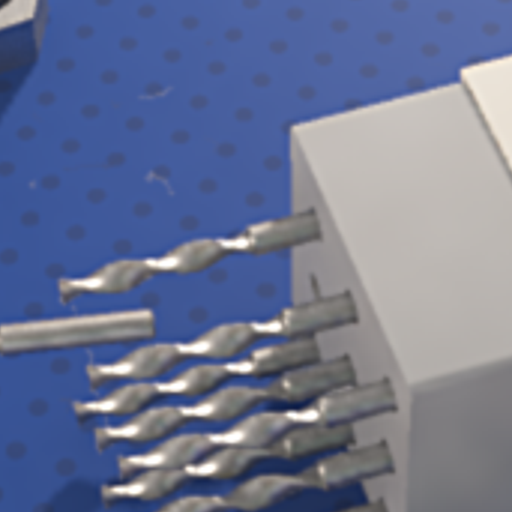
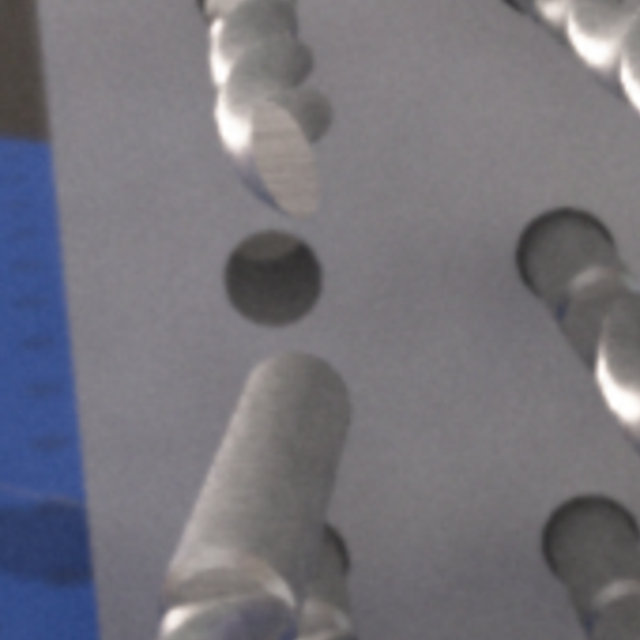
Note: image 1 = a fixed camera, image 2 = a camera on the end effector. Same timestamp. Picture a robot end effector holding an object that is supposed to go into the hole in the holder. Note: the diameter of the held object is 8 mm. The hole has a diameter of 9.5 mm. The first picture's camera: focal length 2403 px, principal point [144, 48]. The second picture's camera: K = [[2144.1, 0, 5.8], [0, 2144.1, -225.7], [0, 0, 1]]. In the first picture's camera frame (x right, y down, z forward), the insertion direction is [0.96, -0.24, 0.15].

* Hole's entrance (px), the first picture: [315, 288]
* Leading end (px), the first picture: [153, 324]
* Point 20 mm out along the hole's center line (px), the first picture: [244, 307]
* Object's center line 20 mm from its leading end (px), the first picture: [78, 332]
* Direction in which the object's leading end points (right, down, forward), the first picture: [0.99, -0.10, 0.09]
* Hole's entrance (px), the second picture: [273, 278]
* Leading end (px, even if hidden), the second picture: [298, 401]
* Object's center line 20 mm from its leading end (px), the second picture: [268, 493]
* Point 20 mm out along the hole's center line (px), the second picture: [284, 345]
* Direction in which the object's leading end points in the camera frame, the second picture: [0.23, -0.02, 0.97]
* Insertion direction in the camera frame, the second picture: [0.08, -0.05, 1.00]
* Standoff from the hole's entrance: 45.3 mm
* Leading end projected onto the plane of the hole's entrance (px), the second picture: [270, 239]
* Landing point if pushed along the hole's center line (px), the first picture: [316, 280]
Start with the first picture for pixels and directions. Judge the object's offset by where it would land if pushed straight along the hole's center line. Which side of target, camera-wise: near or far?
Near.
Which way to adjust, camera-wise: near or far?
Far.
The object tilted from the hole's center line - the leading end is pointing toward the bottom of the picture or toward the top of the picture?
Down
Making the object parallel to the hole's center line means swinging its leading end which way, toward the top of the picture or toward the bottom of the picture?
Up
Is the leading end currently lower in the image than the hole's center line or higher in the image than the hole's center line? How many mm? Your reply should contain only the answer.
2.2 mm higher
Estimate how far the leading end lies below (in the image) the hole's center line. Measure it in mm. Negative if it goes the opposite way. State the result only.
-2.2
